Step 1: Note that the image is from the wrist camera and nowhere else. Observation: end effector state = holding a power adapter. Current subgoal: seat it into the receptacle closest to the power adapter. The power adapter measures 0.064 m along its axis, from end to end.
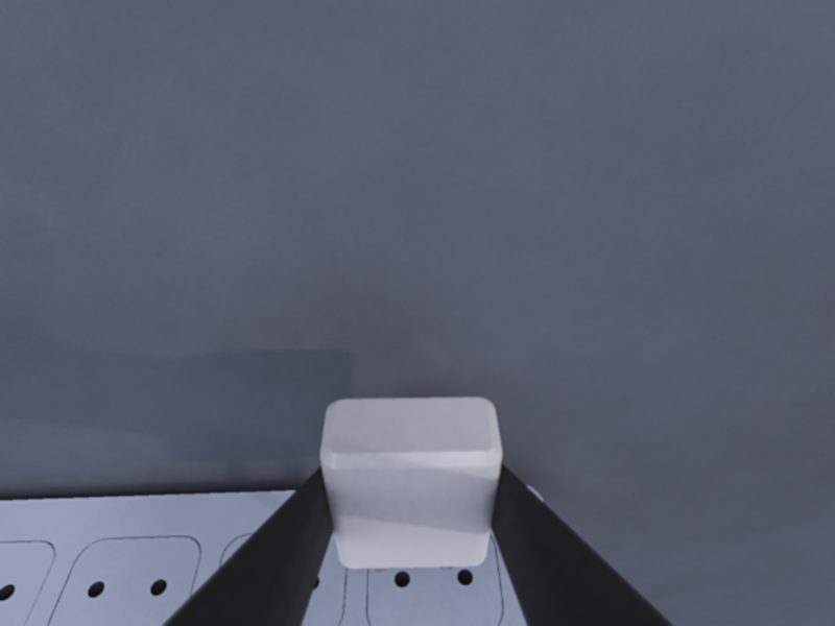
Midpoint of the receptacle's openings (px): (433, 578)
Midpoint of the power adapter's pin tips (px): (412, 565)
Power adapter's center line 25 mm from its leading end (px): (412, 519)
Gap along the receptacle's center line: 9.9 mm
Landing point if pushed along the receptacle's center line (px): (414, 578)
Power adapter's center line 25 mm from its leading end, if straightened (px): (409, 525)
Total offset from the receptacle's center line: 5.9 mm
